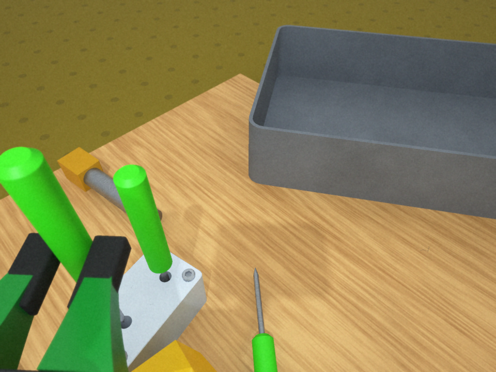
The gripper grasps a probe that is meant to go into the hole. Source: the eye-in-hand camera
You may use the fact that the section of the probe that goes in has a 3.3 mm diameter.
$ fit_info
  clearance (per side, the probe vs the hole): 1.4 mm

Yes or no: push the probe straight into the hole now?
Yes. It's lined up and straight, so guide it straight in.
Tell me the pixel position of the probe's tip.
(123, 321)
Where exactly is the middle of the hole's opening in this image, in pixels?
(125, 322)
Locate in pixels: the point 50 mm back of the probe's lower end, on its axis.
(87, 267)
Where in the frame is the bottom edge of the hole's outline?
(123, 328)
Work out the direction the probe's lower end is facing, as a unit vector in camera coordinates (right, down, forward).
[-0.01, 0.67, 0.74]
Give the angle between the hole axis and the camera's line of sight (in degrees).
27°
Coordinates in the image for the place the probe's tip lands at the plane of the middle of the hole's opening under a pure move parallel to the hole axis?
(124, 323)
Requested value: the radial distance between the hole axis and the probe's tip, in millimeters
0.6 mm
